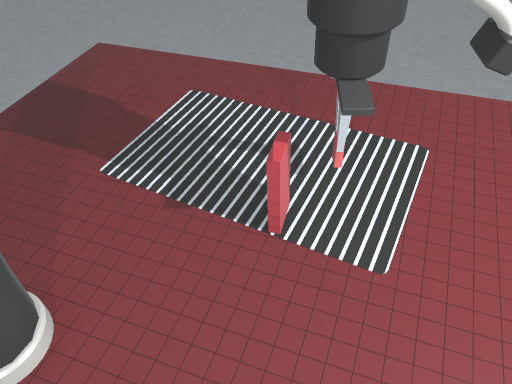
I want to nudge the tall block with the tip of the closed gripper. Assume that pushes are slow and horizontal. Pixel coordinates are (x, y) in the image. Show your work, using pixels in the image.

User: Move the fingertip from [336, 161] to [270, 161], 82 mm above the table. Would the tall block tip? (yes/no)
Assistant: Center of mass: [279, 184]
The push is 82 mm up, and the edge of the base is 7 mm past the center of mass.
Tipping takes table friction over about 0.1, and most tables have more.
Answer: yes
